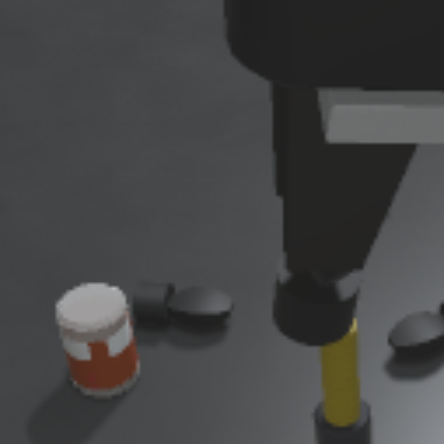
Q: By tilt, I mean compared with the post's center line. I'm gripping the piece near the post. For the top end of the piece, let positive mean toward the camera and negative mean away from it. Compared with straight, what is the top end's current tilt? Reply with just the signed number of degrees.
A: 7.9
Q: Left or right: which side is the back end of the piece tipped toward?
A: Right
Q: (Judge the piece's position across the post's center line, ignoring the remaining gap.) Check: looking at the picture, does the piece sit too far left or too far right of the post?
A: Too far left
